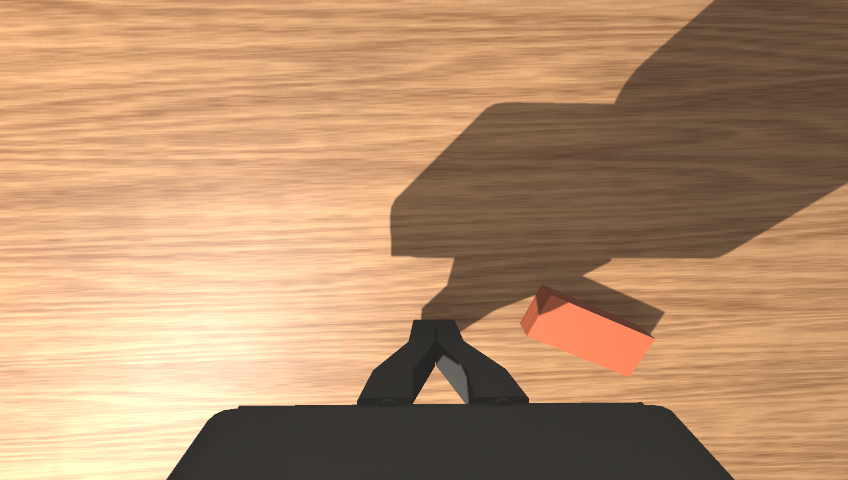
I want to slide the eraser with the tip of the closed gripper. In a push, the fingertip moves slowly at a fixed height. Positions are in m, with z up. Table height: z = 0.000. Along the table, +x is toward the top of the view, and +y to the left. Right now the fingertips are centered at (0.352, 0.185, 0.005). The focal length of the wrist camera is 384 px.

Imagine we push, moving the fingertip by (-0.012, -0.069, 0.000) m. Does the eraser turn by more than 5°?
No
